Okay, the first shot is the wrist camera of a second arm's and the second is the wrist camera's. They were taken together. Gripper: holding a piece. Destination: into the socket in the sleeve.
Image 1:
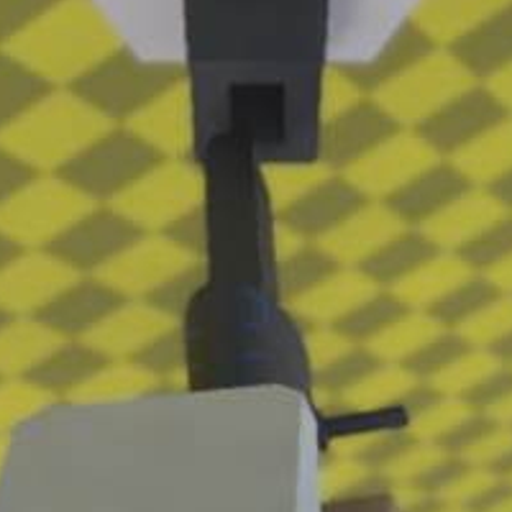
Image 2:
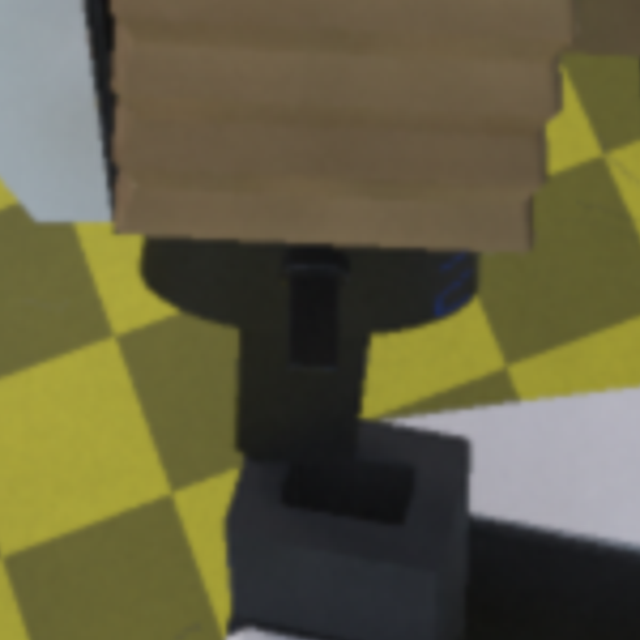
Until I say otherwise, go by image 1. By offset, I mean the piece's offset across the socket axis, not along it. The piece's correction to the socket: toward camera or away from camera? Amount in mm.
Toward camera, 3 mm.

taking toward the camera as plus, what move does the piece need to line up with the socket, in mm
+3 mm

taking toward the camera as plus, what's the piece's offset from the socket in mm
-3 mm

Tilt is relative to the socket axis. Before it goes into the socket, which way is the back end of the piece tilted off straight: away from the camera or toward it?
The back end is tilted 5° toward the camera.

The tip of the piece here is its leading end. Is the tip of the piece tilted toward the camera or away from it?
away

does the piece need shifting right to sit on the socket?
yes

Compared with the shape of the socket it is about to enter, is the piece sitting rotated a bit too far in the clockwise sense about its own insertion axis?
No

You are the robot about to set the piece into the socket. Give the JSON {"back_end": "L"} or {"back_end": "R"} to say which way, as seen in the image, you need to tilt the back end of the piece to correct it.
{"back_end": "L"}

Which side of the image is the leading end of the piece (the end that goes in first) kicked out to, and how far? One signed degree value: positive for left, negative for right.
3°
